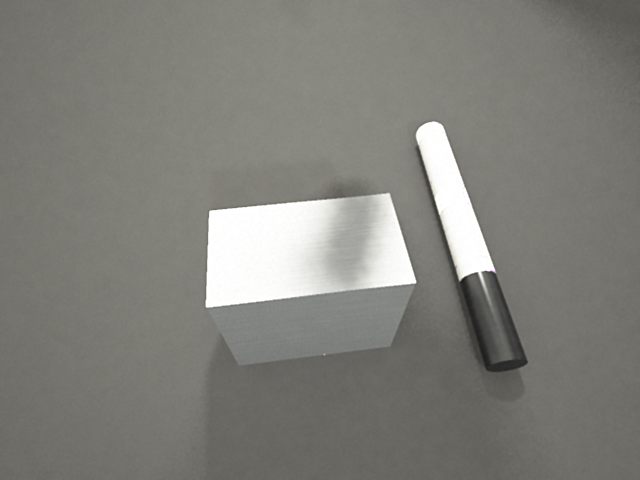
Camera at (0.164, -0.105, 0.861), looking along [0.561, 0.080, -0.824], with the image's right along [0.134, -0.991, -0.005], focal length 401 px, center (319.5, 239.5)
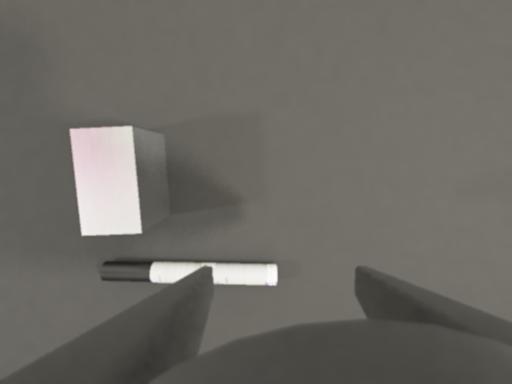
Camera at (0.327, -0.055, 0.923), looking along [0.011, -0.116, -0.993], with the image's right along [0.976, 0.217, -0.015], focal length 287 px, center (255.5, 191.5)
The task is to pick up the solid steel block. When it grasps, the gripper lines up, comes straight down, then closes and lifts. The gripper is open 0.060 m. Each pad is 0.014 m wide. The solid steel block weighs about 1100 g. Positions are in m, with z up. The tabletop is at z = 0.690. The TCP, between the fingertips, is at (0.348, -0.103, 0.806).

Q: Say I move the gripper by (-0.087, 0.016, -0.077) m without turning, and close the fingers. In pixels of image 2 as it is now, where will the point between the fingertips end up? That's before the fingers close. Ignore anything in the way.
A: (155, 184)

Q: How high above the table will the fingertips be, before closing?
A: 0.039 m

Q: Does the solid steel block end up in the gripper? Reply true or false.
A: false

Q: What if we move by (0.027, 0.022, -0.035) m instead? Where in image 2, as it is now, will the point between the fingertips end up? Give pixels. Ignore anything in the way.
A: (336, 225)

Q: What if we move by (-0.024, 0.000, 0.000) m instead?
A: (229, 268)

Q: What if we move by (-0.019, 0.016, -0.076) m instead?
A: (252, 205)

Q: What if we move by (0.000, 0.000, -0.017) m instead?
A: (281, 265)

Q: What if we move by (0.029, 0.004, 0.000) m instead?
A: (352, 287)

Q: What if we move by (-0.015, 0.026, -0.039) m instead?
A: (261, 200)

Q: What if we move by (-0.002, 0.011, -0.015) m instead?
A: (283, 244)
